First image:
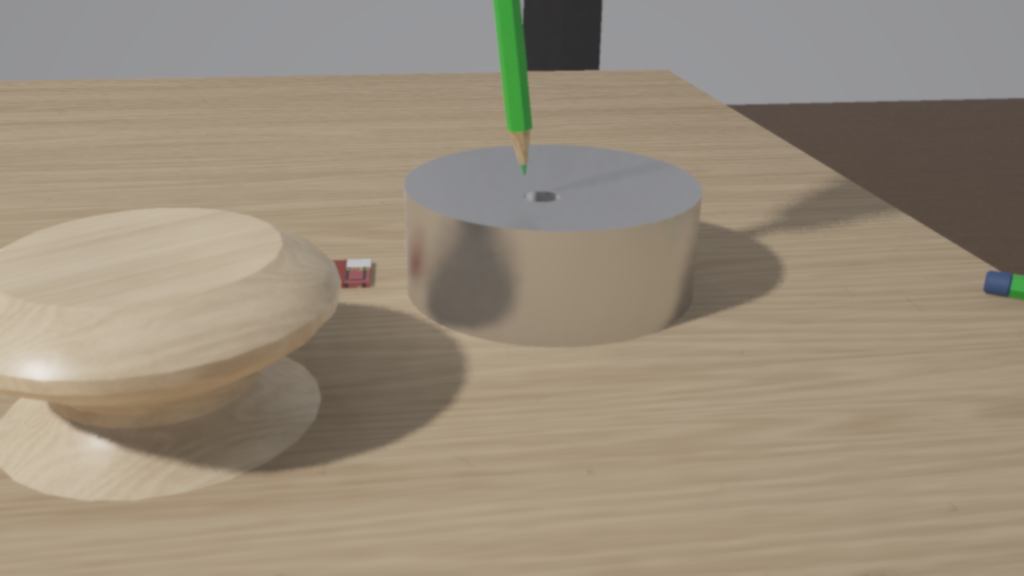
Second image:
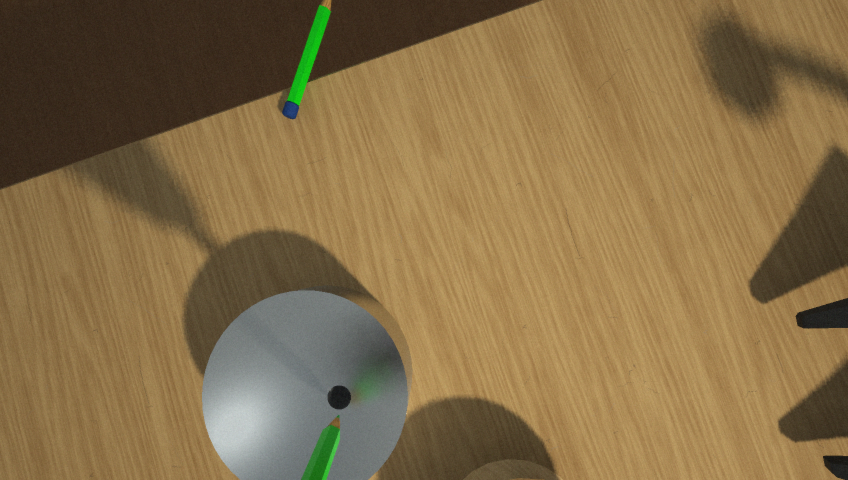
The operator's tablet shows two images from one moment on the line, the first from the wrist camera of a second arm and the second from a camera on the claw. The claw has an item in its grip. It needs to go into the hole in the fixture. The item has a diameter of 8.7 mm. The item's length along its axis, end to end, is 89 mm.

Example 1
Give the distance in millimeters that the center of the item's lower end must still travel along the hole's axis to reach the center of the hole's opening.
8.0 mm
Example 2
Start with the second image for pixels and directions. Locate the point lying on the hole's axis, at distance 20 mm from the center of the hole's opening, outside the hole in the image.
(328, 413)
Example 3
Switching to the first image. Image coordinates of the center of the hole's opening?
(541, 196)
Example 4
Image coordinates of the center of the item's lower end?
(524, 174)
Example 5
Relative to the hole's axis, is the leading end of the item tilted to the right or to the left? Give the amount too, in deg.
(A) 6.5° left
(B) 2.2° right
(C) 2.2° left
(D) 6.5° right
D
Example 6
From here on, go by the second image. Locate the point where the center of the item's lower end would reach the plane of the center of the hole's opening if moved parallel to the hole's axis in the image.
(342, 409)
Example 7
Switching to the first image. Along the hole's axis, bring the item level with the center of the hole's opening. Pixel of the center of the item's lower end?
(524, 197)
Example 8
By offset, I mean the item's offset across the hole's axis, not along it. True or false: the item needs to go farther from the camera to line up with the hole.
True
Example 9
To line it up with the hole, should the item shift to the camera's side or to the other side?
the other side
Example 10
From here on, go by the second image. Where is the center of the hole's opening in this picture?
(339, 397)
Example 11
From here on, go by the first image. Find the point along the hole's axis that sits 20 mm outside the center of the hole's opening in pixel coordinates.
(543, 139)
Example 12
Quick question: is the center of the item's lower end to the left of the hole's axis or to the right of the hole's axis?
left
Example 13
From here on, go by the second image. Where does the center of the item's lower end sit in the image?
(338, 415)
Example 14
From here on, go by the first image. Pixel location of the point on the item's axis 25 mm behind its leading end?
(517, 101)
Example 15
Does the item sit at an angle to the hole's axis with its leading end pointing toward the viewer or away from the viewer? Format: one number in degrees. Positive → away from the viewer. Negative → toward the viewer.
2.3
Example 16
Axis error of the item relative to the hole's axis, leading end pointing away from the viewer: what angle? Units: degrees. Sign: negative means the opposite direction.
2.3
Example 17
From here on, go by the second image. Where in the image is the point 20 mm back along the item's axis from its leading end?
(329, 439)
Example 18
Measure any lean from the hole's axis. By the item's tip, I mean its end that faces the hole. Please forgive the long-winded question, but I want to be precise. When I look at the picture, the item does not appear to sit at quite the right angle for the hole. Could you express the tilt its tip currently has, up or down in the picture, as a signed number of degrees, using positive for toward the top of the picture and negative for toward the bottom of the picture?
+6.1°
